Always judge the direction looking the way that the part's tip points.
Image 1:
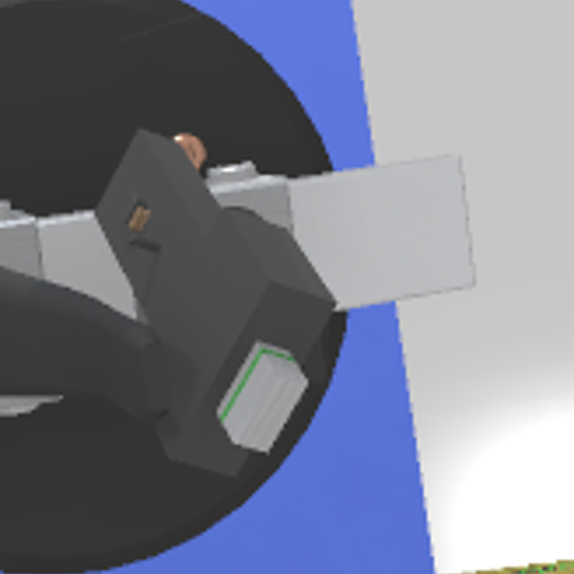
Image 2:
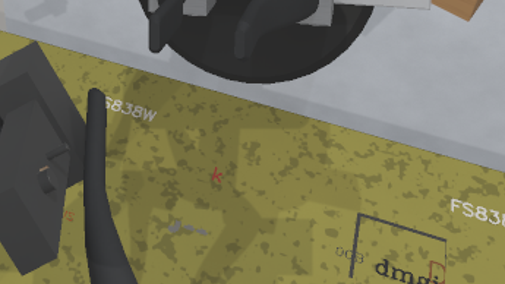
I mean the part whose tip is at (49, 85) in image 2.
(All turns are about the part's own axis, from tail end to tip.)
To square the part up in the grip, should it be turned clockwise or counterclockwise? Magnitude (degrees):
clockwise, 29.5°
